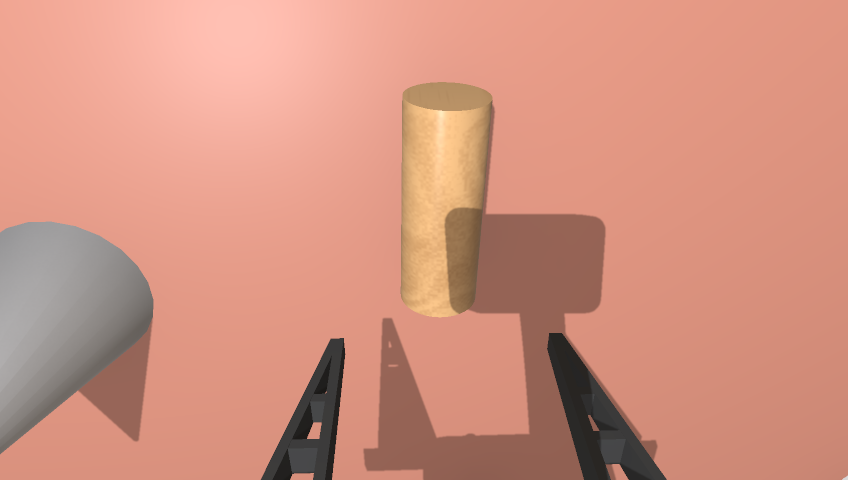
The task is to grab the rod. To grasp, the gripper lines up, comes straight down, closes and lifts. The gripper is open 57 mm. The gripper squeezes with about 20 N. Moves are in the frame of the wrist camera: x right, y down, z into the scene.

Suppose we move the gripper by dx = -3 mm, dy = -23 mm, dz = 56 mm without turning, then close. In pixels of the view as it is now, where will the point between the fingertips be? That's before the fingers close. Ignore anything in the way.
[433, 255]

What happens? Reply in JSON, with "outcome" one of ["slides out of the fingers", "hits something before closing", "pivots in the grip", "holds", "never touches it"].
{"outcome": "holds"}

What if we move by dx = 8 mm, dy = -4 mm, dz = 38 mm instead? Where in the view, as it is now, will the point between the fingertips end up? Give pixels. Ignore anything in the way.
[466, 313]

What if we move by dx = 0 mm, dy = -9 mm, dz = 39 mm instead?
[442, 299]
